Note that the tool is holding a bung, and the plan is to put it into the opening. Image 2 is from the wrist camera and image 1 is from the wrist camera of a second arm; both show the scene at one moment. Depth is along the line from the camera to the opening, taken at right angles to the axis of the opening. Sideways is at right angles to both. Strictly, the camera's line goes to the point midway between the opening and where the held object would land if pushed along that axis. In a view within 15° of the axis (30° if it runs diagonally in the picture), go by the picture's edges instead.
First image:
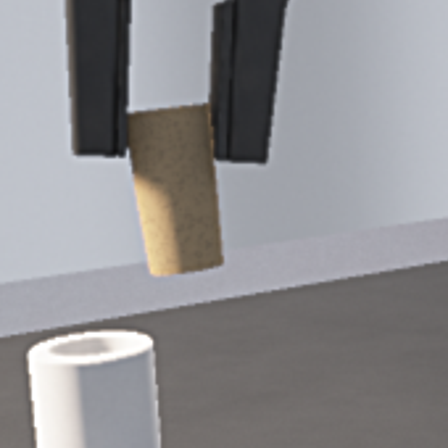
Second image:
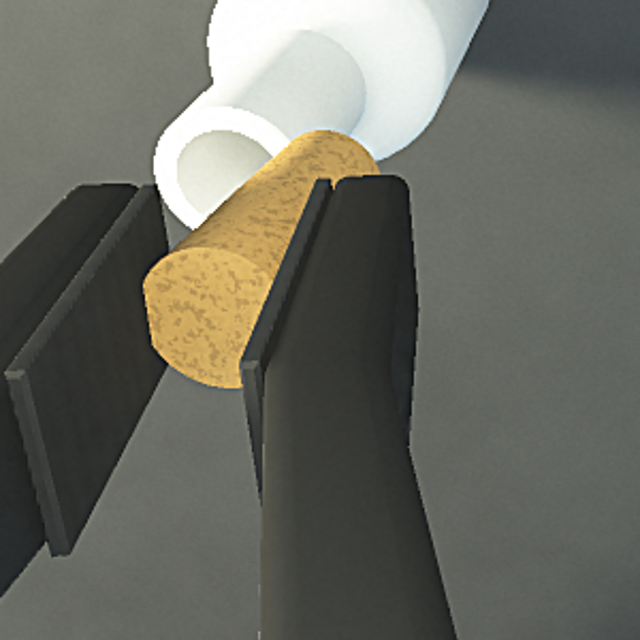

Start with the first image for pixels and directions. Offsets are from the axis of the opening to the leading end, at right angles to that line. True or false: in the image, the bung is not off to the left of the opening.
True
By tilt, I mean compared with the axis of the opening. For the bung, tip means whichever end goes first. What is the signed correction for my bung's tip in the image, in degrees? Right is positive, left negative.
-3°
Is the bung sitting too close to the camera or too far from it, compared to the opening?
Too far
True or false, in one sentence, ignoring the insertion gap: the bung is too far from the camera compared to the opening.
True, it is too far from the camera.
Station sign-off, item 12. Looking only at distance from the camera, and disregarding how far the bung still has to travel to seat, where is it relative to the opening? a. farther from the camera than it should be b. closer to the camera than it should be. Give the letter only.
a
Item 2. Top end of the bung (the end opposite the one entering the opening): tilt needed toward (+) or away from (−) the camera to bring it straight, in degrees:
2°
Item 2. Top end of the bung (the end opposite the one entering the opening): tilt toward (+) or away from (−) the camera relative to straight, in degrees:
-2°
